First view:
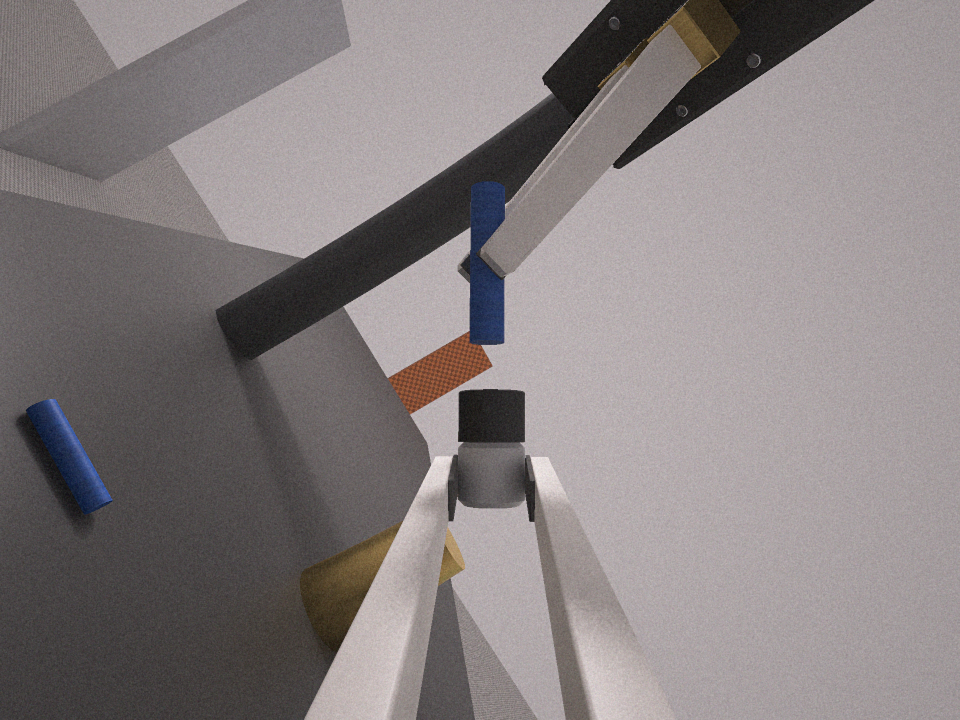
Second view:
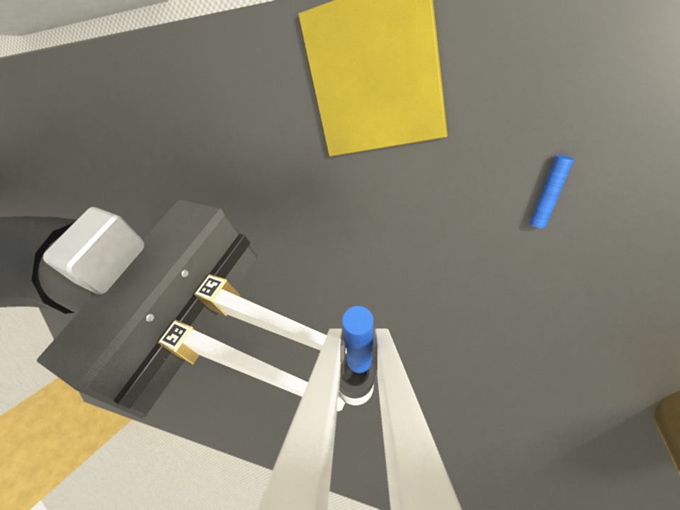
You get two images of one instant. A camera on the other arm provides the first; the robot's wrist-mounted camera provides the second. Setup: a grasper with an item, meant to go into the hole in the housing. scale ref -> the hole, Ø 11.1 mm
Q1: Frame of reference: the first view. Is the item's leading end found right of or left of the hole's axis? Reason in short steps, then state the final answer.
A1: Tip at (486, 342), hole at (491, 391)
Gap along the axis ≈ 14.3 mm
Pushed straight in, it lands at (486, 392)
Its miss has a component of 5.2 px left
Scale that way ≈ 3.52 px/mm
Offset = 5.2 / 3.52 = 1.5 mm
Answer: Left

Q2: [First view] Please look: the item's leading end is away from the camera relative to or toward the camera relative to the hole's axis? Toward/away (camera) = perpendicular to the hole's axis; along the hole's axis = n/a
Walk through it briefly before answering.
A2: The first view: tip at (486, 342), hole at (491, 391)
The second view: tip at (359, 361), hole at (354, 371)
Let g be the gap along the axis, d the offset away from the first view's camera, and s the offset to the right in the first view
s ≈ -1.5 mm
In the first view it looks 14.2 mm out along the axis: 1.0 g - 0.07 d = 14.2
In the second view it looks 2.1 mm across the axis (right is positive): 0.89 d - 0.47 s = 2.1
Solving: g = 14.3 mm, d = 1.6 mm
Answer: Away

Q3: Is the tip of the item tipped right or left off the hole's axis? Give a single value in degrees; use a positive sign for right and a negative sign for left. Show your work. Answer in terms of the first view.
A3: Tip at (486, 342)
30 mm back along its center line: (487, 241)
If it were straight, that would be at (487, 241)
The difference has a component of 0.3 px right
At about 3.4 px/mm, that's 0.3 / 3.4 = 0.1 mm
Its tail end leans asin(0.1 / 30) = 0° that way
Answer: 0
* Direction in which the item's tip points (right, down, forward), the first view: [-0.01, 0.99, -0.10]
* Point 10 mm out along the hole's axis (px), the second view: (354, 365)
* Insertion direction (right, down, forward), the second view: [0.04, 0.50, 0.86]
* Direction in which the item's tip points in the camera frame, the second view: [0.05, 0.50, 0.86]
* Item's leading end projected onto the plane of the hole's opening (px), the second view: (359, 370)
